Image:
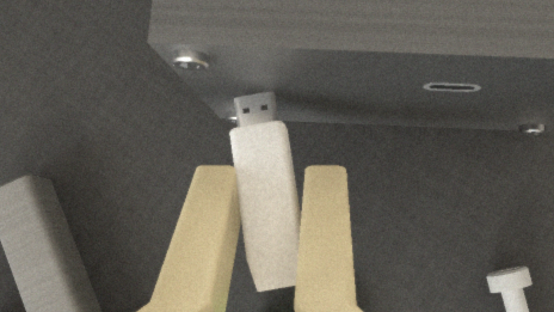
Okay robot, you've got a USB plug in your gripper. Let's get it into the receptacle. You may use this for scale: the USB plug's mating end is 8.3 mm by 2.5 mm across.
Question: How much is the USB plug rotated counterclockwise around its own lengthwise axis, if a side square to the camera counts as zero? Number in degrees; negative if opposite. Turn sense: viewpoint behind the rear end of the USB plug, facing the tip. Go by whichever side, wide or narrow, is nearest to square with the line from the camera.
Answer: 8
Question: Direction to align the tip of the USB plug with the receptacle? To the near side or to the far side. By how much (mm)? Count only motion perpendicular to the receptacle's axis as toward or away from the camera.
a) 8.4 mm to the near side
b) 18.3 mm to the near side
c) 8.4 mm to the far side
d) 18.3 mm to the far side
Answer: a
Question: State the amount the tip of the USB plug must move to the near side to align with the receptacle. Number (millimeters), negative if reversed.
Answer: 8.4
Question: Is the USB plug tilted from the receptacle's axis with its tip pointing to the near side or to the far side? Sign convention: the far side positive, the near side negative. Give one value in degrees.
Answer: 1
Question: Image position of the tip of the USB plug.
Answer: [254, 95]
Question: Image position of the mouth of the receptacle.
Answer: [451, 87]
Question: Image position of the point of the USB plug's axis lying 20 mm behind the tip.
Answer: [268, 192]
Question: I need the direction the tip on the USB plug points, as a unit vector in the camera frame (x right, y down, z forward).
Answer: [-0.17, -0.96, 0.21]
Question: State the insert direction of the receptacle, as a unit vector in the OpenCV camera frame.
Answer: [0.05, -0.98, 0.20]
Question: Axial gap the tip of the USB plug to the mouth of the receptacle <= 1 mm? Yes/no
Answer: Yes
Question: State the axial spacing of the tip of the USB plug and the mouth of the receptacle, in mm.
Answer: 1.0
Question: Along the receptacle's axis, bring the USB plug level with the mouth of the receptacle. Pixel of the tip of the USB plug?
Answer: [254, 90]
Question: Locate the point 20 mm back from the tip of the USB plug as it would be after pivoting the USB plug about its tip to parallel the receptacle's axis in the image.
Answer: [246, 193]
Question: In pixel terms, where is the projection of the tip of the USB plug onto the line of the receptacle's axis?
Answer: [451, 92]
